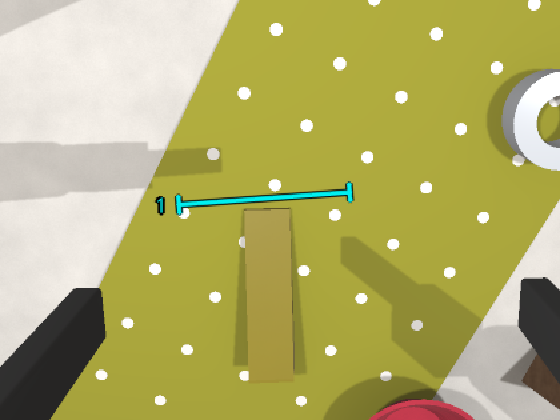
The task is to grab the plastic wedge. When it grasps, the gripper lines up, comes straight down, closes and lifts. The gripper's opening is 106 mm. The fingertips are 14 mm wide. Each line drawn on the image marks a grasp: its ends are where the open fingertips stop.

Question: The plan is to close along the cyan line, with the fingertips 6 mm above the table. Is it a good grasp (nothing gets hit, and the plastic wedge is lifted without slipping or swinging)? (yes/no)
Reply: no
